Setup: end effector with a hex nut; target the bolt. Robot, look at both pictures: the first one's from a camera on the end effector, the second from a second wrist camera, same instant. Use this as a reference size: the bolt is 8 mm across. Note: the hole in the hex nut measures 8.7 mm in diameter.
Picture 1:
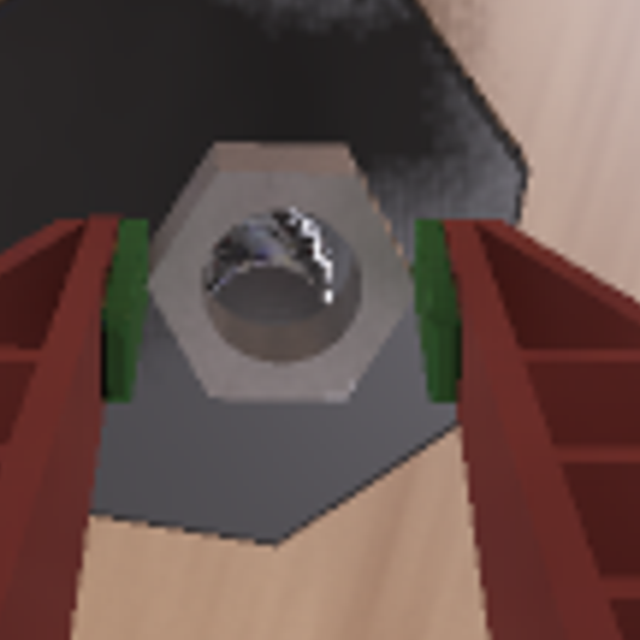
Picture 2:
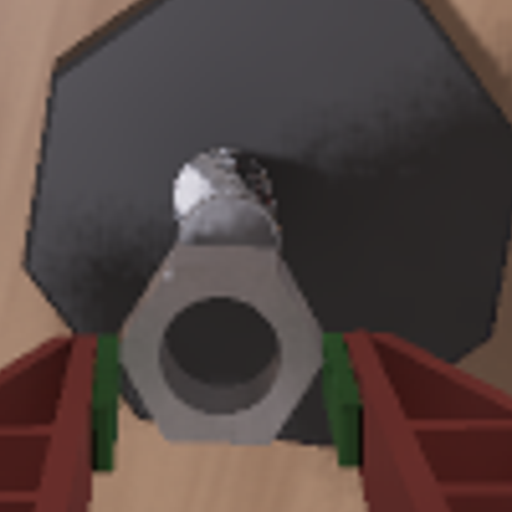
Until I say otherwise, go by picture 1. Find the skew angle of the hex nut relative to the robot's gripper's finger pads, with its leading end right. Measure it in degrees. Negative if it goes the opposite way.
-3
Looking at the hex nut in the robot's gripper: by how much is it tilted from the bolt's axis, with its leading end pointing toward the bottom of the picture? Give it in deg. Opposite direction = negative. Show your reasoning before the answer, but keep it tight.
Leading end at (276, 253)
10 mm back along its center line: (285, 304)
If it were straight, that would be at (275, 298)
The difference has a component of 6.2 px toward the bottom of the picture
At about 18.24 px/mm, that's 6.2 / 18.24 = 0.3 mm
Its rear end leans asin(0.3 / 10) = 2° that way, so its leading end points toward the top of the picture
So: -2
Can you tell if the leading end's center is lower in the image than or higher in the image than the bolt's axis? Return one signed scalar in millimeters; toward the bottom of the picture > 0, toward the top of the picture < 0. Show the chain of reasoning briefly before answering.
Leading end at (276, 253), bolt at (267, 324)
Gap along the axis ≈ 4.2 mm
Pushed straight on, it lands at (276, 236)
Its miss has a component of 88.9 px toward the top of the picture
Scale that way ≈ 16.61 px/mm
Offset = 88.9 / 16.61 = 5.4 mm
So: -5.4
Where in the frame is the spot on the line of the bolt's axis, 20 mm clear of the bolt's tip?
(265, 428)
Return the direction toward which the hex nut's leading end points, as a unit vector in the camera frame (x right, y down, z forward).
[-0.04, -0.29, 0.96]
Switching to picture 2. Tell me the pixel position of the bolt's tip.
(227, 244)
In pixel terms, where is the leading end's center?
(223, 329)
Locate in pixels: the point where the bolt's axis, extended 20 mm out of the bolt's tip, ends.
(235, 325)
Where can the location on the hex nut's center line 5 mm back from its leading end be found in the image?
(220, 349)
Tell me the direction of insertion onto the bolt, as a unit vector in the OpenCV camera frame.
[-0.01, -0.17, 0.99]
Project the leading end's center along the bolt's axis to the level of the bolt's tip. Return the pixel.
(221, 312)
